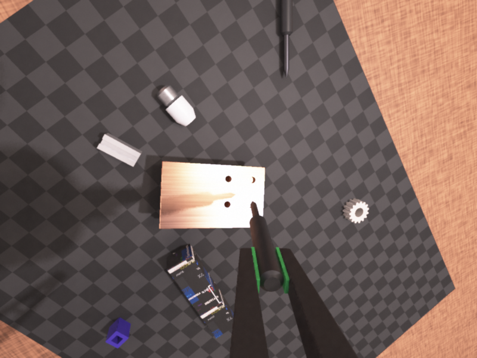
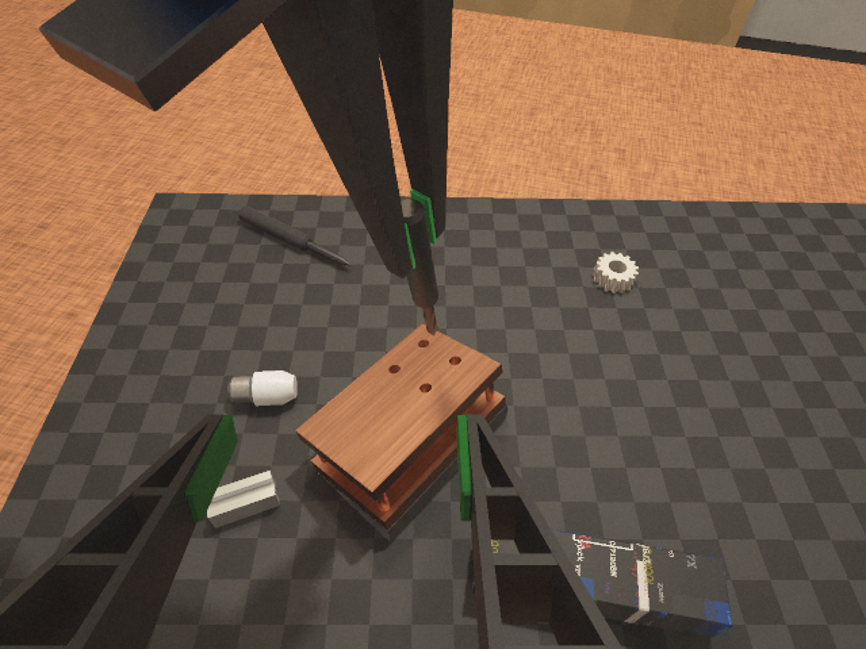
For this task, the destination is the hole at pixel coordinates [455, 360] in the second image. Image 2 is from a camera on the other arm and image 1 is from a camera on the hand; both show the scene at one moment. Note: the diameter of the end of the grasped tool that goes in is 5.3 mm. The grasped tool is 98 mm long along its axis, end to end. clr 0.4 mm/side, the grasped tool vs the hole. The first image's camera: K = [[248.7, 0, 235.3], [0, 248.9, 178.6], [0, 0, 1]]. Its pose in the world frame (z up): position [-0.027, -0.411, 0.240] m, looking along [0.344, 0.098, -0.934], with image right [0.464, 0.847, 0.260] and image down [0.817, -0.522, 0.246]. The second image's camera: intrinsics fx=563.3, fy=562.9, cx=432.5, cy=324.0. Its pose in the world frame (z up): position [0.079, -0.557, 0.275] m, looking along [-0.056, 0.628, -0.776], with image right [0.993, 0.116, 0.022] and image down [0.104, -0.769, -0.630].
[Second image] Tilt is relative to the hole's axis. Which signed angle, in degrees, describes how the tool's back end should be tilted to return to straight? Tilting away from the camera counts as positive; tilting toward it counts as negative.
+21°
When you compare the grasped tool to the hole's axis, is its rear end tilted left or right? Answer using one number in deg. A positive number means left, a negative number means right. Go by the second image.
0
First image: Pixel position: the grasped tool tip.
[252, 201]
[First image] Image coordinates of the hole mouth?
[251, 204]
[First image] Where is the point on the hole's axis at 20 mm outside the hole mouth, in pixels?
[259, 207]
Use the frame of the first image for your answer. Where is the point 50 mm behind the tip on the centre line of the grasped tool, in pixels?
[259, 231]
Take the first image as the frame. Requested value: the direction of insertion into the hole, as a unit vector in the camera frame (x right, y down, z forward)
[-0.28, -0.02, 0.96]
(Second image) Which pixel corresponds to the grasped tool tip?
[433, 335]
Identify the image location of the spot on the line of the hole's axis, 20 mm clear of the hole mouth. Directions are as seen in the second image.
[450, 332]
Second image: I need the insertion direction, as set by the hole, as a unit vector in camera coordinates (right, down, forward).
[0.15, 0.73, 0.66]
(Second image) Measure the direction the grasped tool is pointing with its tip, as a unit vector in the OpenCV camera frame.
[0.09, 0.45, 0.89]
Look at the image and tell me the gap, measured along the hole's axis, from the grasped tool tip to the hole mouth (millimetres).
20 mm
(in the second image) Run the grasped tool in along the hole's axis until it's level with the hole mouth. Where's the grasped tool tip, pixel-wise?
[439, 364]
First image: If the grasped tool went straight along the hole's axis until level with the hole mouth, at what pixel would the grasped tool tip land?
[244, 198]
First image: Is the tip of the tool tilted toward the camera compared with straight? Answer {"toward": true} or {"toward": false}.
{"toward": false}
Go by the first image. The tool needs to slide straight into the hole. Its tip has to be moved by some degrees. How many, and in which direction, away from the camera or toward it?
9 degrees, toward the camera.
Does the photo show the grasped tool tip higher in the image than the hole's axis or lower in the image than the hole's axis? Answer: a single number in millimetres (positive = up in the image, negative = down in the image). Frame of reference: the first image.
3
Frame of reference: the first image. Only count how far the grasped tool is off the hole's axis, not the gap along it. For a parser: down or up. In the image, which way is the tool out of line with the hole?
up
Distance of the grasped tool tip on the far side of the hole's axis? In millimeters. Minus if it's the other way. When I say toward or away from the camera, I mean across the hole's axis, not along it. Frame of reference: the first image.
-8
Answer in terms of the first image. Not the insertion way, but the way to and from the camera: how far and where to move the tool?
8 mm farther from the camera
